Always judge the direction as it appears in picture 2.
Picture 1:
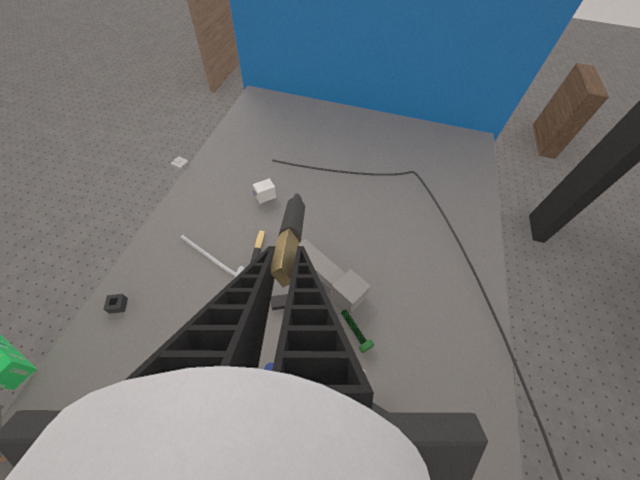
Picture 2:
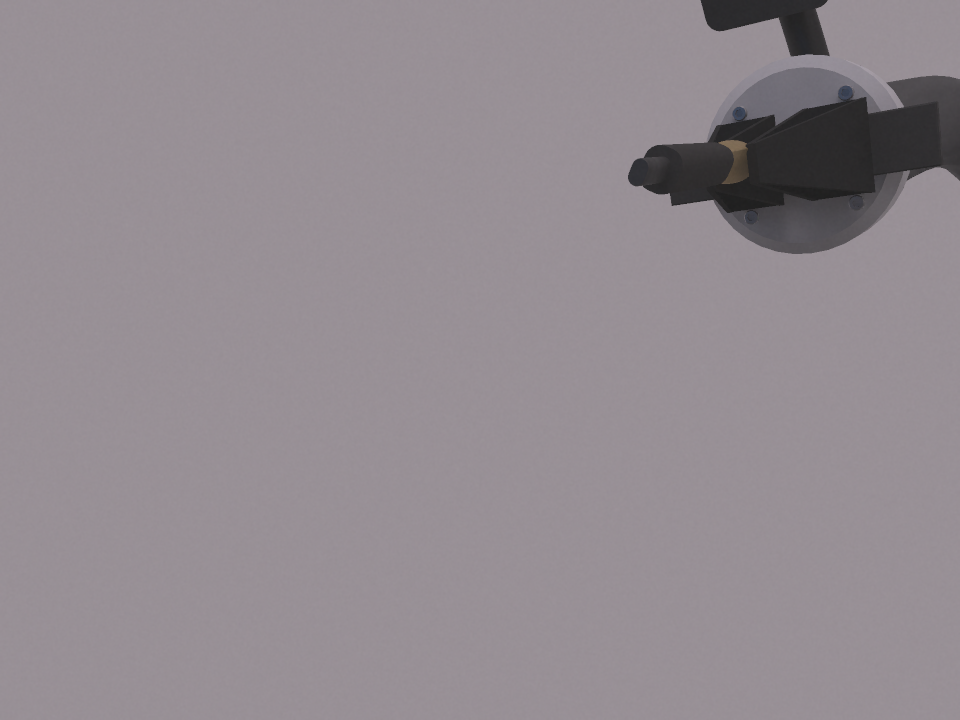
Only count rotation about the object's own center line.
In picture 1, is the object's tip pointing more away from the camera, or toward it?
Away
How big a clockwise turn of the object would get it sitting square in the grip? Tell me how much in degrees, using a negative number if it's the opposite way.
-32
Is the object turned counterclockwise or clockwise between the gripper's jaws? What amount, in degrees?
Clockwise, 32°
